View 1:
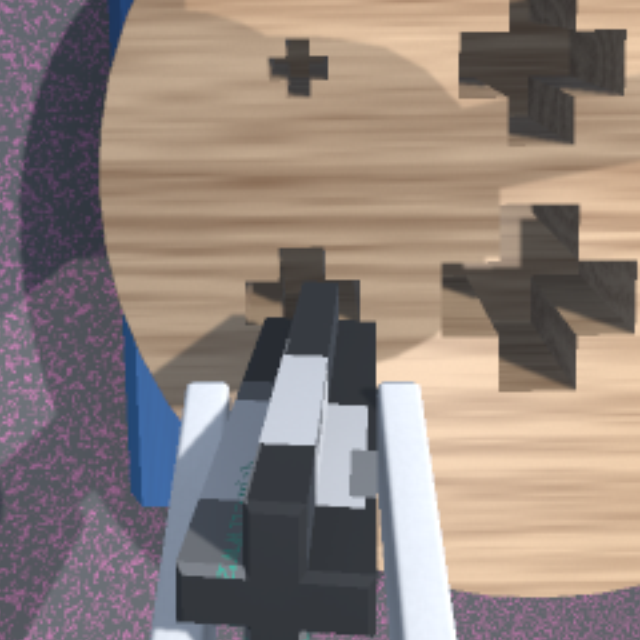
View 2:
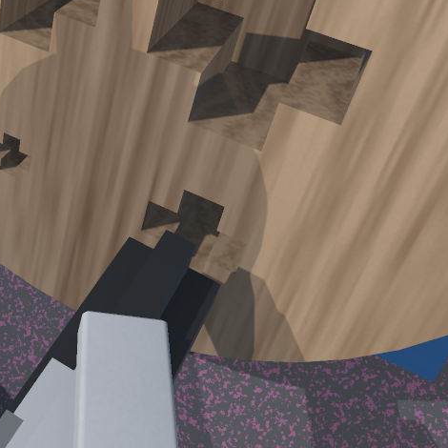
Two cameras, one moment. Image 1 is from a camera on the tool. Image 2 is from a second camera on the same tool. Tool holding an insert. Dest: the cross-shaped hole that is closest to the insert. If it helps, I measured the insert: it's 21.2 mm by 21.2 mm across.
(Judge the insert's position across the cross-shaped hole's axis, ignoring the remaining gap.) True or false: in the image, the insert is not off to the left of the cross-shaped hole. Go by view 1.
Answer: True
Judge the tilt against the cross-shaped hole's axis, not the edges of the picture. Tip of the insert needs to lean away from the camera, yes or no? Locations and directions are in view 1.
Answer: No
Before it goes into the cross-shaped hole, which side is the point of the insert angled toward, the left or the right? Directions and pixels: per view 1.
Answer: It's angled toward the right.
